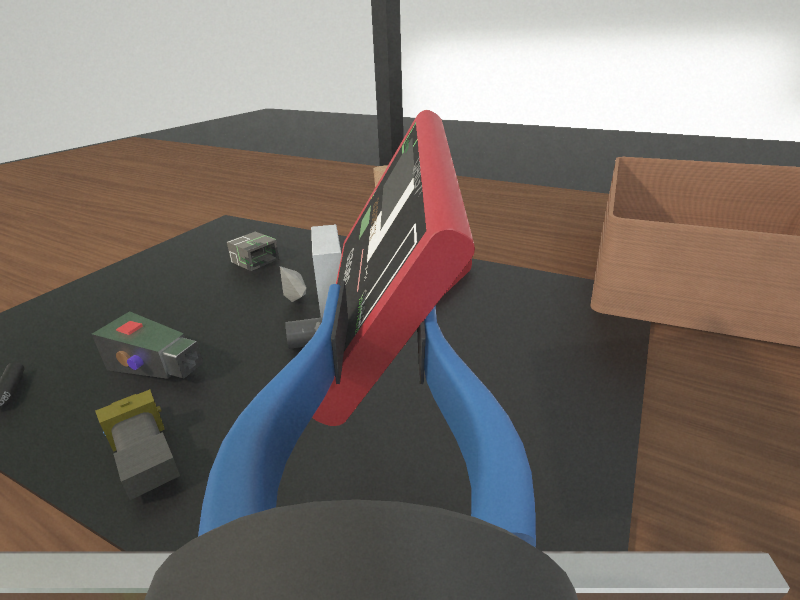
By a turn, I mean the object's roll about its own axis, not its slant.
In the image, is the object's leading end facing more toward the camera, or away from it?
away
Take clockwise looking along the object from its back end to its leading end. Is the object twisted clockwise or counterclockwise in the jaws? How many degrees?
clockwise, 30°
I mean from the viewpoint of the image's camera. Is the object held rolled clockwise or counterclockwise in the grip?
clockwise
